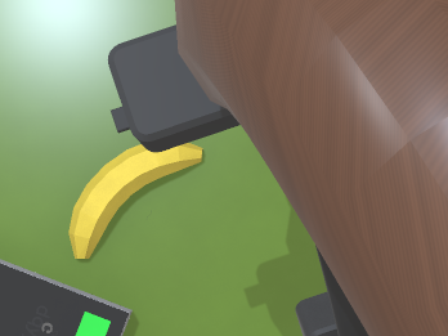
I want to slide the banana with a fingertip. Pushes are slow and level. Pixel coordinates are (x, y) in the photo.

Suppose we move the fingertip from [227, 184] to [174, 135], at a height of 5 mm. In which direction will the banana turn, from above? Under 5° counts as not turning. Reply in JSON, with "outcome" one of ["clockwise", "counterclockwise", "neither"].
{"outcome": "counterclockwise"}
